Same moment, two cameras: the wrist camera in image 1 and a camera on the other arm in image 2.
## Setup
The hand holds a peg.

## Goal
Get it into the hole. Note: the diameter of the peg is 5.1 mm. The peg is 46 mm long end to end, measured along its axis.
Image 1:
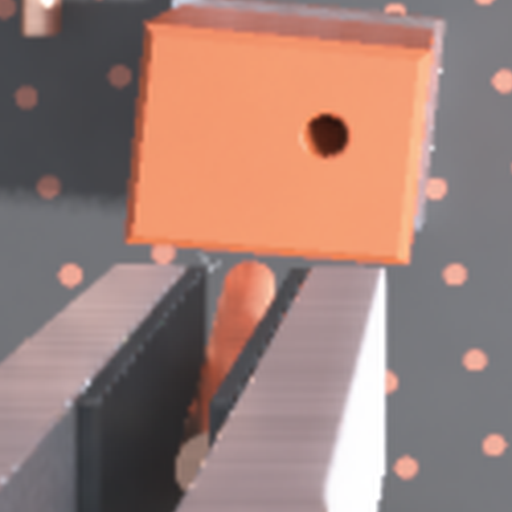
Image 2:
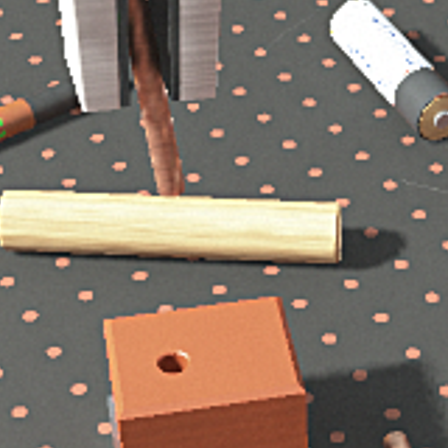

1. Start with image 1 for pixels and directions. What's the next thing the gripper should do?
Tilt the peg's tail end 5° left, pivoting on its tip. Move the peg 0.004 m right and 0.008 m up in the image. Then slide it straight in.
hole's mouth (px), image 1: [325, 136]
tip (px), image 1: [249, 285]
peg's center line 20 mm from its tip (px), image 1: [236, 349]
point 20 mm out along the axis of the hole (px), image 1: [307, 171]
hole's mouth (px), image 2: [173, 362]
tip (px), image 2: [171, 188]
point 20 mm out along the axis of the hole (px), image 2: [166, 285]
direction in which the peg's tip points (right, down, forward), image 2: [0.06, 0.72, 0.69]
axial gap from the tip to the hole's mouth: 0.036 m
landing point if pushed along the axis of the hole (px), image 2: [184, 330]
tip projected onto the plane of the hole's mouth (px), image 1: [292, 200]
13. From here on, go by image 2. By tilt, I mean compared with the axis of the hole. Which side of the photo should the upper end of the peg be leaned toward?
The right.
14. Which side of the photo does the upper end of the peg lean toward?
The left.
